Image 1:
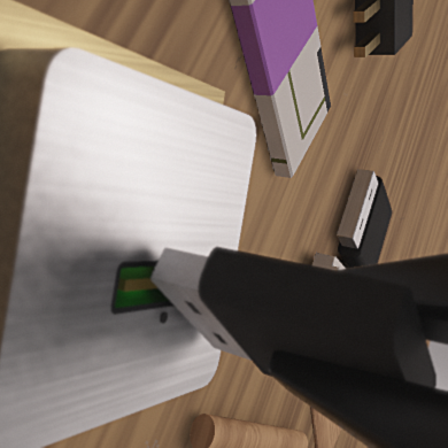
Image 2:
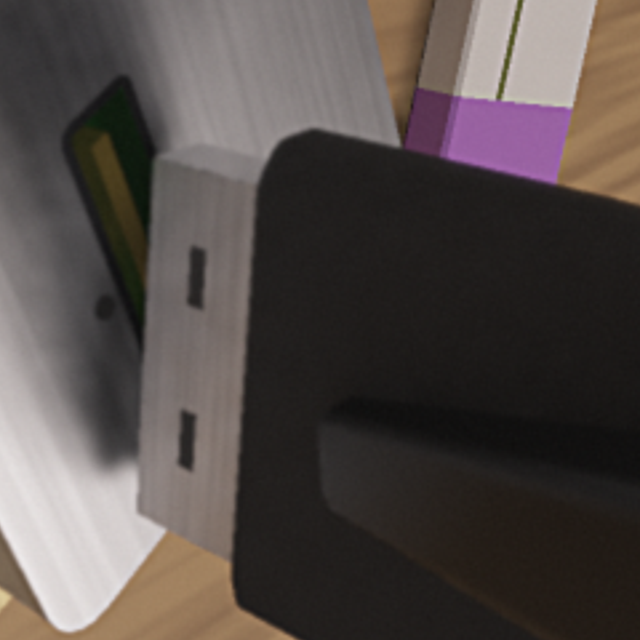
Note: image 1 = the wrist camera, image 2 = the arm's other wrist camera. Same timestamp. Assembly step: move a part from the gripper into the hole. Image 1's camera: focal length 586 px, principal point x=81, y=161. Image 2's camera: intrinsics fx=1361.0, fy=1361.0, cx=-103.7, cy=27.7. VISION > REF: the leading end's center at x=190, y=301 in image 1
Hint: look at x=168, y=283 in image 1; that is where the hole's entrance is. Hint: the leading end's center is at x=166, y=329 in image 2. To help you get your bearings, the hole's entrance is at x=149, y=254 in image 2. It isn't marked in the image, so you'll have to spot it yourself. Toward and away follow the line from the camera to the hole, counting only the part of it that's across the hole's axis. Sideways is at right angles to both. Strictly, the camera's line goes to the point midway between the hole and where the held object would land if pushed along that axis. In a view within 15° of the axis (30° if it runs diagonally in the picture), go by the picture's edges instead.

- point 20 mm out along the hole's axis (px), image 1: x=279, y=317
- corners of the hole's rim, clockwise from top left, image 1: x=120, y=268, x=211, y=263, x=206, y=295, x=114, y=308
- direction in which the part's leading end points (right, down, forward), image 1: [-0.75, -0.09, 0.66]
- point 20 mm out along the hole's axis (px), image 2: x=383, y=345
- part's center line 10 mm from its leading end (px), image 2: x=279, y=373
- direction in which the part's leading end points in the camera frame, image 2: [-0.67, -0.16, 0.73]
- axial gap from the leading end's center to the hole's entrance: 2.3 mm
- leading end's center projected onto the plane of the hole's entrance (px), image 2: x=143, y=319
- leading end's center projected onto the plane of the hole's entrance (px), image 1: x=179, y=297
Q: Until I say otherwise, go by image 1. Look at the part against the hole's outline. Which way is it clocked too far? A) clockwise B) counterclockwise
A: A
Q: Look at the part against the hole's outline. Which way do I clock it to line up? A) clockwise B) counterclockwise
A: B
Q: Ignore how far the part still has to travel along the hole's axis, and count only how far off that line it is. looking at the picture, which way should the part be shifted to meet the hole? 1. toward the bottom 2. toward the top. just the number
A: 2
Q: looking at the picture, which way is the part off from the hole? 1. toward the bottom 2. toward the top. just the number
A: 1
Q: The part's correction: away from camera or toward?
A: Toward the camera.
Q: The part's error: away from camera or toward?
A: Away from the camera.
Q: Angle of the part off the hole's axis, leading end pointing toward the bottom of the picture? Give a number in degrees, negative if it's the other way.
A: 2
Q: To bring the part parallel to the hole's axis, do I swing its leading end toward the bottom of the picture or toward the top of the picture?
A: up
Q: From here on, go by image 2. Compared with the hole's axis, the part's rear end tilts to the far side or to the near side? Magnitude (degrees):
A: far side, 1°
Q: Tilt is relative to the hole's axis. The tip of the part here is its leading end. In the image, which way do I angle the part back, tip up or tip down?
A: Tip up
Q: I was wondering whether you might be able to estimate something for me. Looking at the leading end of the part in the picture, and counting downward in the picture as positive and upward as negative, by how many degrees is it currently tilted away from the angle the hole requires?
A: +2°
